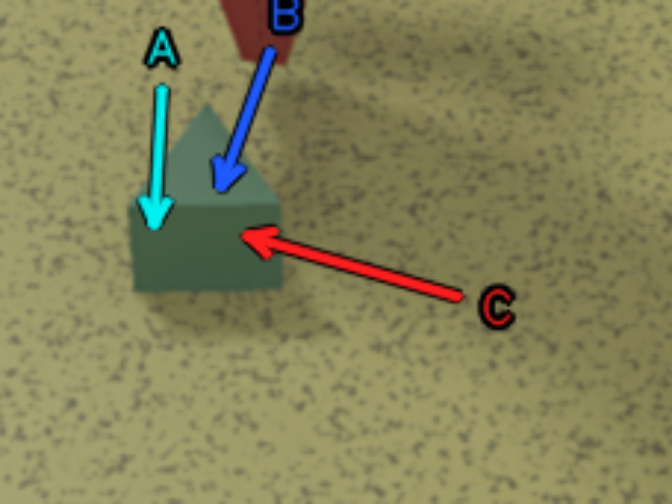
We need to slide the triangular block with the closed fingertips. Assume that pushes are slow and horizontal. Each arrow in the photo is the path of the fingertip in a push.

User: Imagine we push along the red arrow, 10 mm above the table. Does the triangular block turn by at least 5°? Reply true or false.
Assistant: true
